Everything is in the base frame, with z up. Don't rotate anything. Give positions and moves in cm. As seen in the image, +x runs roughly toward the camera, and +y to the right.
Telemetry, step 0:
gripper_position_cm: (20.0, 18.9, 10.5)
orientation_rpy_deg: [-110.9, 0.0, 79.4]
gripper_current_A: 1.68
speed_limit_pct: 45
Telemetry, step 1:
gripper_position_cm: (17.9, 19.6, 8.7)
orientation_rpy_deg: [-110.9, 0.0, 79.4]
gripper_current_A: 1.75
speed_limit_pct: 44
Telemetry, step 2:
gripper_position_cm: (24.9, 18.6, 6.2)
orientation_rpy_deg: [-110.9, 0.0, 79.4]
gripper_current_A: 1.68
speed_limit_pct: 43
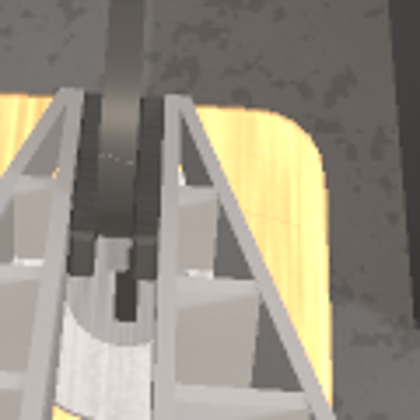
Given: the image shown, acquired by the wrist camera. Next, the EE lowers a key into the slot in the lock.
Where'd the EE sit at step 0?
(20.0, 18.9, 10.5)
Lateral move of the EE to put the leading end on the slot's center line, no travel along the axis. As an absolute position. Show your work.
Now at (24.9, 18.6, 6.2)
Move by (0.2, 0.1, 0.0)
x: 24.9 + 0.2 = 25.1
y: 18.6 + 0.1 = 18.7
z: 6.2 + 0.0 = 6.2
Answer: (25.1, 18.7, 6.2)
